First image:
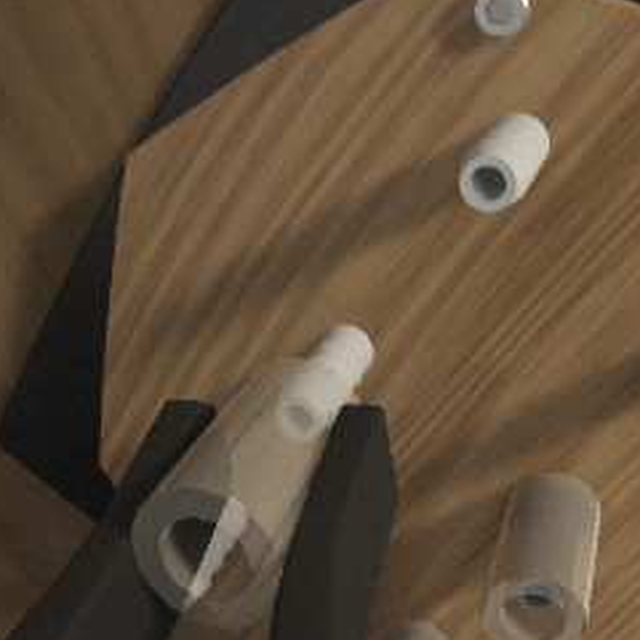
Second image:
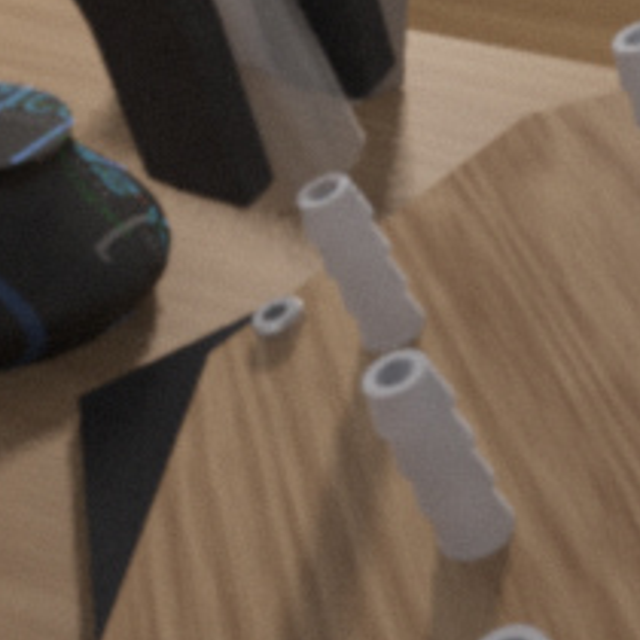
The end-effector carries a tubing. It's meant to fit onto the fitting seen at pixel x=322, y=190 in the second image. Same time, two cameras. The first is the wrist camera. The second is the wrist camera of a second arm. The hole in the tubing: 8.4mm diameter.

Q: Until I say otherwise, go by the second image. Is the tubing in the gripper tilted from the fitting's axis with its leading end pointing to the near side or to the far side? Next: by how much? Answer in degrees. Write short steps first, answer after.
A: Leading end at (297,169)
10 mm back along its center line: (250,81)
If it were straight, that would be at (252,81)
The difference has a component of 1.0 px to the far side
At about 4.33 px/mm, that's 1.0 / 4.33 = 0.2 mm
Its rear end leans asin(0.2 / 10) = 1° that way, so its leading end points to the near side
Answer: 1° to the near side
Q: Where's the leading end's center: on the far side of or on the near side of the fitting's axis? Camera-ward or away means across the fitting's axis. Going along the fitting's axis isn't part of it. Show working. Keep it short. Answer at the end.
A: The second image: leading end at (297,169), fitting at (322,190)
The first image: leading end at (302,418), fitting at (487,184)
Let g be the gap along the axis, d the offset away from the second image's camera, and s the offset to the right in the second image
s ≈ -1.3 mm
In the second image it looks 2.7 mm out along the axis: 0.89 g + 0.46 d = 2.7
In the first image it looks 30.2 mm out along the axis: 0.31 g - 0.95 d + 0.02 s = 30.2
Solving: g = 16.7 mm, d = -26.4 mm
Answer: Near side
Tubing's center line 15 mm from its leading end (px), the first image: (249,494)
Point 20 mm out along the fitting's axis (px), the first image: (445,241)
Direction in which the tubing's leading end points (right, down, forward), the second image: [0.43, 0.79, 0.44]
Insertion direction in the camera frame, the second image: [0.42, 0.79, 0.46]
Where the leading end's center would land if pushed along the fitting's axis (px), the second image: (368,306)
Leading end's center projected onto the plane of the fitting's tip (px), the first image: (350,351)
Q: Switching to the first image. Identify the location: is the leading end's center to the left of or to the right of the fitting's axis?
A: Left
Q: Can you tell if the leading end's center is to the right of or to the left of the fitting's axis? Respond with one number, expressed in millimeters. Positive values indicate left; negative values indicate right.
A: 18.1
